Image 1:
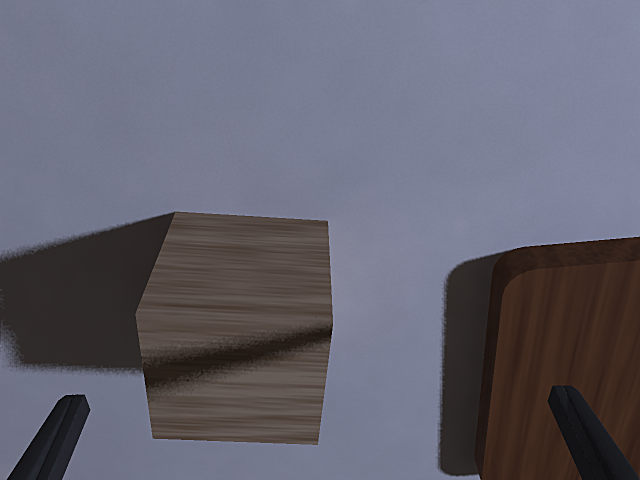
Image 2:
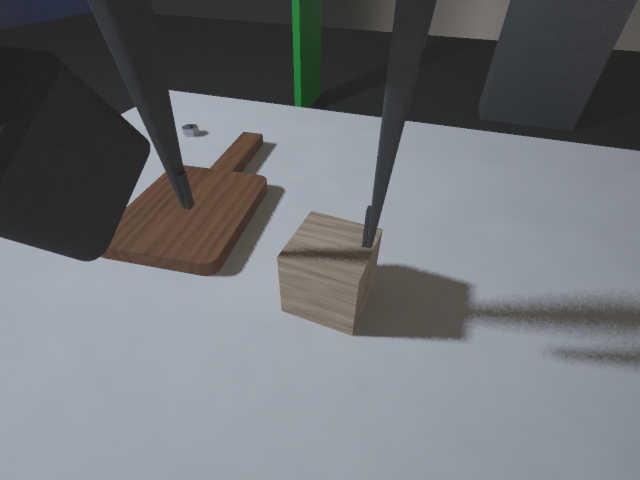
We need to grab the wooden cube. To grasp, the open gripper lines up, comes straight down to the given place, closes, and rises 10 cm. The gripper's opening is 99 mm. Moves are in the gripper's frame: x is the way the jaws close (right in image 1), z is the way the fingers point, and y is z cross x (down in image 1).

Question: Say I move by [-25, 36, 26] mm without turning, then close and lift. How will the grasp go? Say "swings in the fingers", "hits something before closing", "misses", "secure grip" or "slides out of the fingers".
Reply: misses
